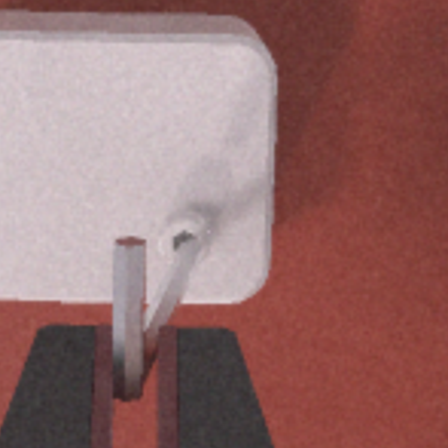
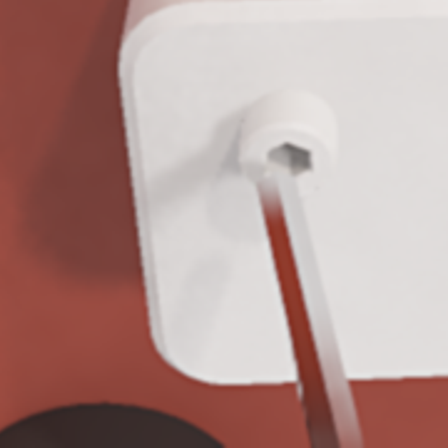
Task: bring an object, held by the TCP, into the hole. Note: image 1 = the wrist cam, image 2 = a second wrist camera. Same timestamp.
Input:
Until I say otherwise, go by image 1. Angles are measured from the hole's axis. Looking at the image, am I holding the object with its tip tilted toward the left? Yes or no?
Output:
No

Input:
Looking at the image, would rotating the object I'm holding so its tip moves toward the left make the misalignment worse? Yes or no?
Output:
No

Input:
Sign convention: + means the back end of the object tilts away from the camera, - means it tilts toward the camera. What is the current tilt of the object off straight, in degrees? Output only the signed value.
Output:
-2

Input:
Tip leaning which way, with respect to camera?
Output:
Away from the camera.
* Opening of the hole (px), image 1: (185, 243)
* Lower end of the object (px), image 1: (192, 249)
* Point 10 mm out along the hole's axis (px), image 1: (187, 267)
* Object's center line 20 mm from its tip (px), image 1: (167, 299)
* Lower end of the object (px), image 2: (275, 187)
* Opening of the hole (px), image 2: (288, 163)
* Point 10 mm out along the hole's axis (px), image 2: (284, 257)
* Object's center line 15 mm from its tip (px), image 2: (311, 336)
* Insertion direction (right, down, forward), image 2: [-0.05, -0.51, 0.86]
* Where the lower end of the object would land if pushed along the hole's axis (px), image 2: (276, 164)
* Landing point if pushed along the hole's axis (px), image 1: (191, 243)

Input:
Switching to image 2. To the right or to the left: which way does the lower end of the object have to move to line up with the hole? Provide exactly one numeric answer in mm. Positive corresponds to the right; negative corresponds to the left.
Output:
0.8

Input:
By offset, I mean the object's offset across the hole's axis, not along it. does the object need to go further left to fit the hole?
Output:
no
